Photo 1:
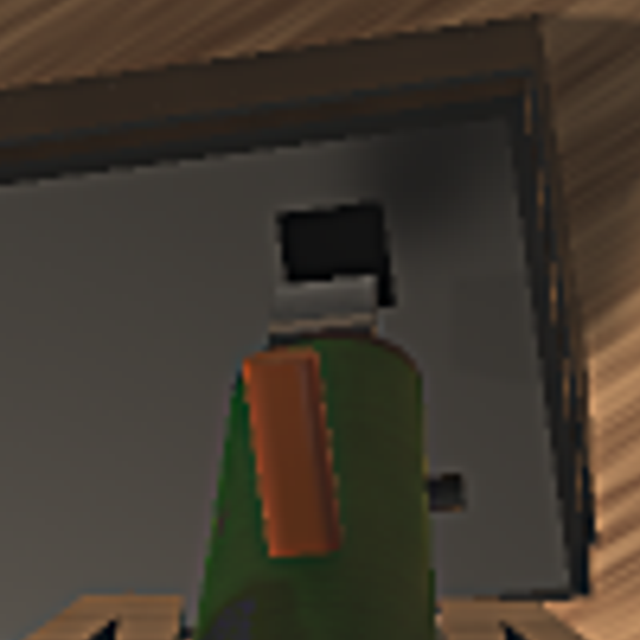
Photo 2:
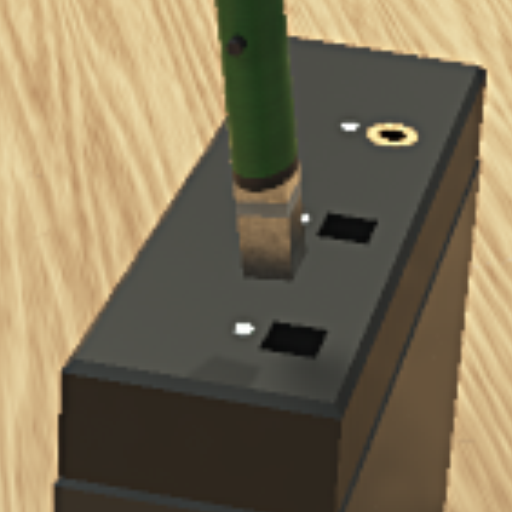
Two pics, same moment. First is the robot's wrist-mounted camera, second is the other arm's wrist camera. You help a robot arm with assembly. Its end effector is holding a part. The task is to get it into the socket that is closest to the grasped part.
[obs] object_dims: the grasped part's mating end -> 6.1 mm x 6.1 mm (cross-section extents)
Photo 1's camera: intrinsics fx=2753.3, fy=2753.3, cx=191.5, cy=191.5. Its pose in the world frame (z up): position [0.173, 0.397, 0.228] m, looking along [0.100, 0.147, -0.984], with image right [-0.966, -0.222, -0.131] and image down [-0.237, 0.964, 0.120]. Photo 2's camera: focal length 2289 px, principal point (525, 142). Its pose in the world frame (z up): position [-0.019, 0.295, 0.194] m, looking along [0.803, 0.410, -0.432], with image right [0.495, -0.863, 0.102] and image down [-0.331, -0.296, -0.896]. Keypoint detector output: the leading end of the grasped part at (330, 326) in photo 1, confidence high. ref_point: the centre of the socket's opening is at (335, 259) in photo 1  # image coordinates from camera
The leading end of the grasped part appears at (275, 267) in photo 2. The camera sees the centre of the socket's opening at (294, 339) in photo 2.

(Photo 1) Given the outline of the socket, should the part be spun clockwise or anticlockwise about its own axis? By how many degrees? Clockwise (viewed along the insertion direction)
1 degree anticlockwise

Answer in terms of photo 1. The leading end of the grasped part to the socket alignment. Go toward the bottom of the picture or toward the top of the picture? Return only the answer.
up

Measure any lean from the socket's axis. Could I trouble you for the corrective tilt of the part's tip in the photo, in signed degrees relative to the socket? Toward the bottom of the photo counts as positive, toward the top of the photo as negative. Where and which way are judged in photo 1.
+7°

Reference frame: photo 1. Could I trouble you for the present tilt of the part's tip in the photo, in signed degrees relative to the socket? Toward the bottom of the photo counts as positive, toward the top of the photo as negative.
-7°

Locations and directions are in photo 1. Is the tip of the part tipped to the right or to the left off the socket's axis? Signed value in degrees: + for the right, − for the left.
-4

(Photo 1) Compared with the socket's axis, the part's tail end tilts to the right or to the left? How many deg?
4 degrees right
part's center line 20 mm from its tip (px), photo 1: (325, 430)
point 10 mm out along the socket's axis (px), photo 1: (322, 283)
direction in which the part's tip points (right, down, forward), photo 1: [0.06, -0.24, 0.97]
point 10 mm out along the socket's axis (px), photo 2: (299, 267)
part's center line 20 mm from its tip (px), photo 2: (261, 116)
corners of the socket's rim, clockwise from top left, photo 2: (273, 321), (328, 330), (315, 358), (258, 349)
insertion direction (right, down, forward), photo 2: [-0.10, 0.90, 0.43]
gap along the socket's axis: 9.6 mm
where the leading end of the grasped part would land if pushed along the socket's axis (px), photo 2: (271, 336)
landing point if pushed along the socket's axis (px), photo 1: (342, 302)

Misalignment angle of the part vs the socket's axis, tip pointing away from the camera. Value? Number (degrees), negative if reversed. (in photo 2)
+1

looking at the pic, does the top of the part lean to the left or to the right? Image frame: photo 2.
left

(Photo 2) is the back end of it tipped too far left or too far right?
left
